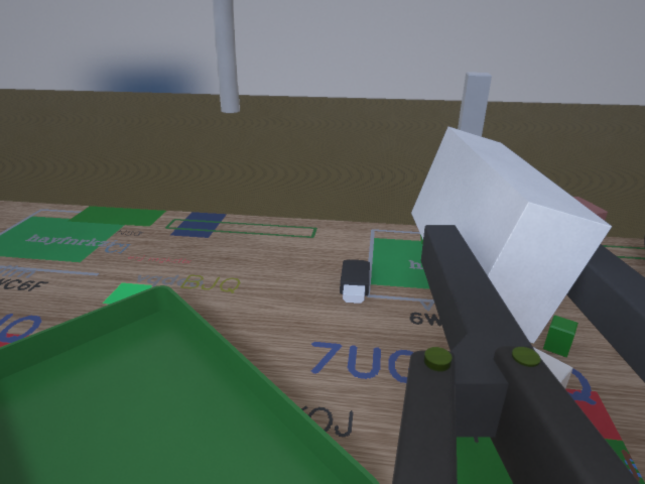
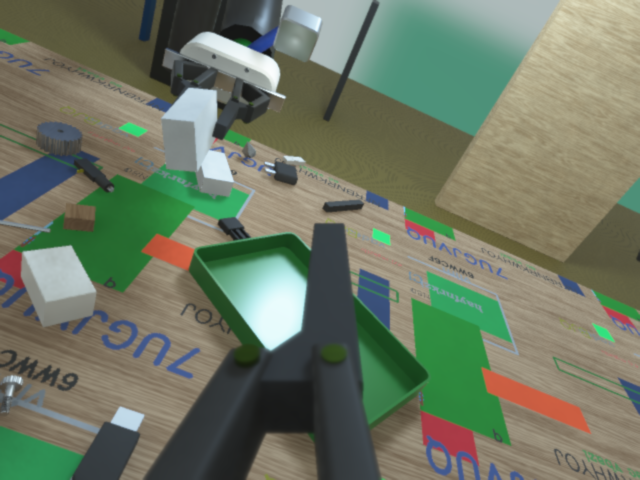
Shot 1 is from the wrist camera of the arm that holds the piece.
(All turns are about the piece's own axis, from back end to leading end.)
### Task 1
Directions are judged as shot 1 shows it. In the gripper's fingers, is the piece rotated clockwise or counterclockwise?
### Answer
Clockwise
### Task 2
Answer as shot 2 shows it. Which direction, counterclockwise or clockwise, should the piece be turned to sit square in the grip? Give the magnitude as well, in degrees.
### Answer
17° clockwise
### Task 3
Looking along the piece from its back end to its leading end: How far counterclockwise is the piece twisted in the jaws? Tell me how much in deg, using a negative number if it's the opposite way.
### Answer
-17
